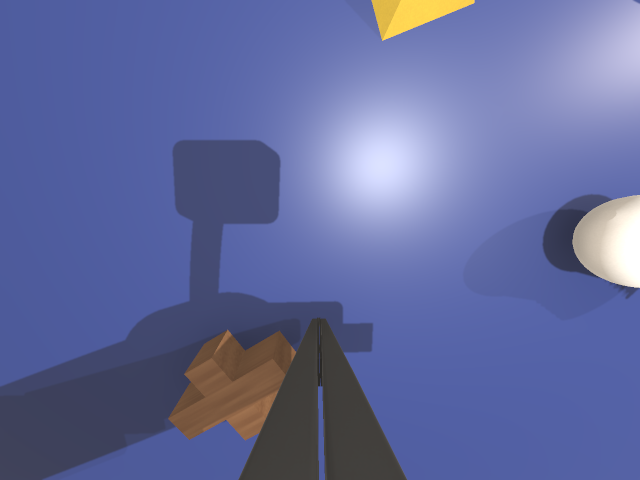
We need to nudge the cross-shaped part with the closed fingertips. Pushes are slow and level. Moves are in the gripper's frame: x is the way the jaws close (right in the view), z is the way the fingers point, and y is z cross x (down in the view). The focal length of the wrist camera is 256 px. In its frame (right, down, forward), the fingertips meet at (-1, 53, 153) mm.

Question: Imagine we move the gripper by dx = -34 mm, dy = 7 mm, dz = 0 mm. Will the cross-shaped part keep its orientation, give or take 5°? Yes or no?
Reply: No

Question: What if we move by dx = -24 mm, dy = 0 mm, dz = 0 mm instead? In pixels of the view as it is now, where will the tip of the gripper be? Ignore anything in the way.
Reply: (278, 330)

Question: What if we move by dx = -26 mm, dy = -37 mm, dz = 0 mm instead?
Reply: (271, 271)
